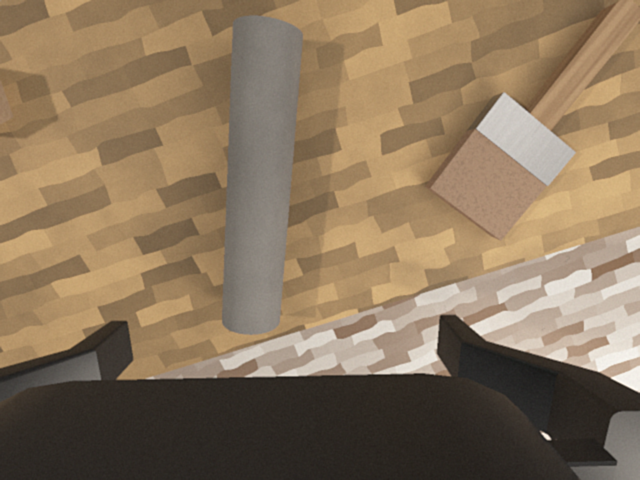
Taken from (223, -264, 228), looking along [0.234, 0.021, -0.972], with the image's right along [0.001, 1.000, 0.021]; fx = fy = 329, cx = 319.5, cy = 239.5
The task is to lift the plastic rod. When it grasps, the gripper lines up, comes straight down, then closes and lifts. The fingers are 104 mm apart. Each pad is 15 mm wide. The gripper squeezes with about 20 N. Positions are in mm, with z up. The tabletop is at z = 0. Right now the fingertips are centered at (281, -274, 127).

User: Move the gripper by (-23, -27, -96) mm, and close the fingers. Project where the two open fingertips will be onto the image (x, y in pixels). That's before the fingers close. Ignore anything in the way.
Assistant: (166, 222) and (338, 220)

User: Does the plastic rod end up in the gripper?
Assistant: No.
